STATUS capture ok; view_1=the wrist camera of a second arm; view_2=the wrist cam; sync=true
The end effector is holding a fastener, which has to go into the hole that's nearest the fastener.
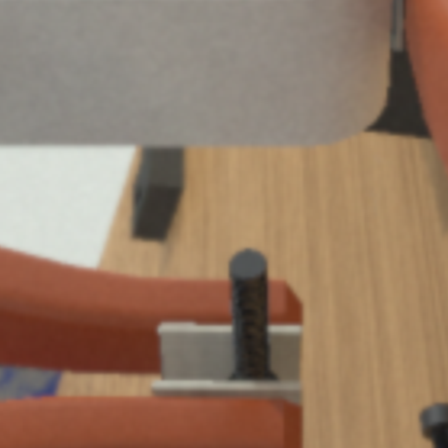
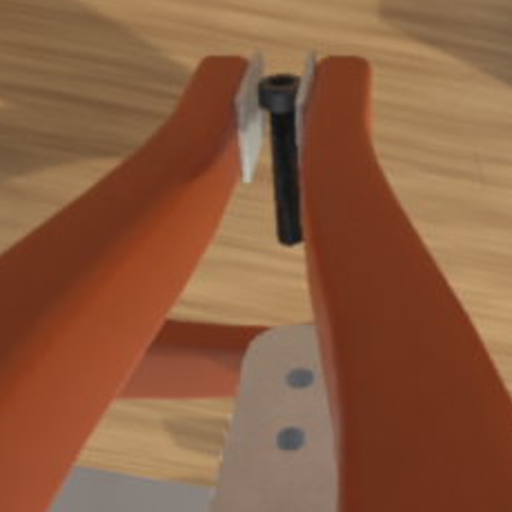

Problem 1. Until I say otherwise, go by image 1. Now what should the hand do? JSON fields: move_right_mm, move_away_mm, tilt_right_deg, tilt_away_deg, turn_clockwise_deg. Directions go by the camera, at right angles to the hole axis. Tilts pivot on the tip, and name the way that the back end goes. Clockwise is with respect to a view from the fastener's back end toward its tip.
{"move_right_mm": 0.0, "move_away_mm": 0.0, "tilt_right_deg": 0, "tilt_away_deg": 0, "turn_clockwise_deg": 0}
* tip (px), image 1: (248, 263)
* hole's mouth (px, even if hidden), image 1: (241, 74)
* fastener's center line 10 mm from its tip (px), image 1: (250, 326)
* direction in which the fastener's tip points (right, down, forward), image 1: [0.00, -0.82, -0.57]
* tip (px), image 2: (291, 239)
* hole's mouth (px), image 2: (299, 378)
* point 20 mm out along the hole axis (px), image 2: (293, 269)
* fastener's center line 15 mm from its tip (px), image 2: (285, 143)
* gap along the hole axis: 25 mm
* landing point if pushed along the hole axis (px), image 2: (299, 378)
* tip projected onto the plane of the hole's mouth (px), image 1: (241, 74)
